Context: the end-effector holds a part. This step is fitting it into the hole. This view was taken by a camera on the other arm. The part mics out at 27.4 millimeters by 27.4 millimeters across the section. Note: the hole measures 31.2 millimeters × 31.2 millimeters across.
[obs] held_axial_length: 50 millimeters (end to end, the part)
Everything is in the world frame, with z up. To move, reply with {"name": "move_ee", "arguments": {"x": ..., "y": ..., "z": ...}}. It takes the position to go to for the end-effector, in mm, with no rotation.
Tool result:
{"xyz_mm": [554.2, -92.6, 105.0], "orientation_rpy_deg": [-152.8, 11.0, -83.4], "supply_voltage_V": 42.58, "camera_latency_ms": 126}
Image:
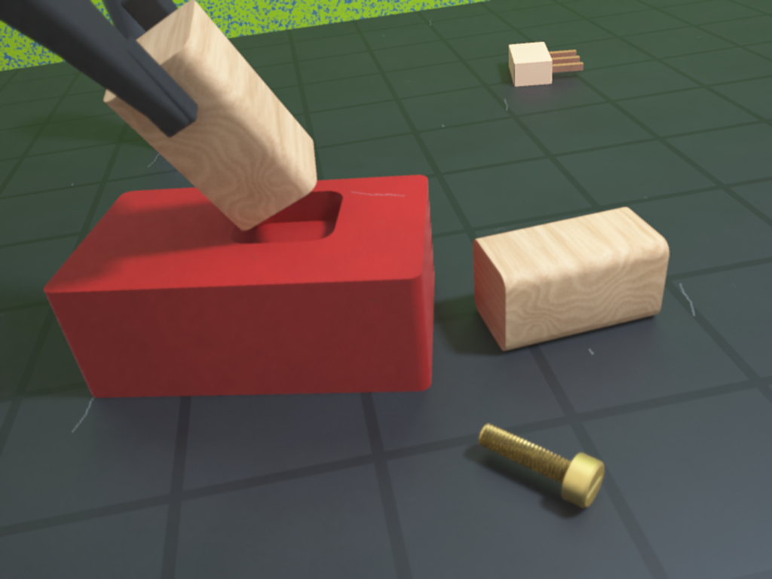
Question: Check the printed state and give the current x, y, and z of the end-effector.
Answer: [554.2, -92.6, 105.0]

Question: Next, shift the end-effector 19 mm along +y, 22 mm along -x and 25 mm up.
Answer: {"name": "move_ee", "arguments": {"x": 532.2, "y": -73.6, "z": 130.0}}
